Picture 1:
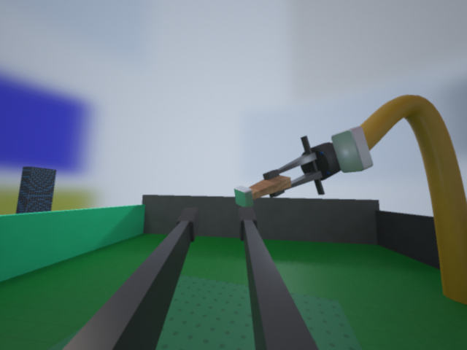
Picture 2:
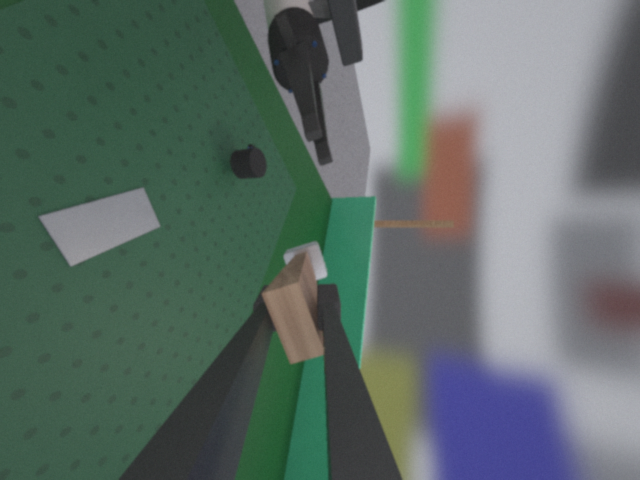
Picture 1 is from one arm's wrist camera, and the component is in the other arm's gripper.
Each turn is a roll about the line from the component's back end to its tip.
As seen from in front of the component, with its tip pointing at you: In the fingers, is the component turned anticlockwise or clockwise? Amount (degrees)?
clockwise, 17 degrees
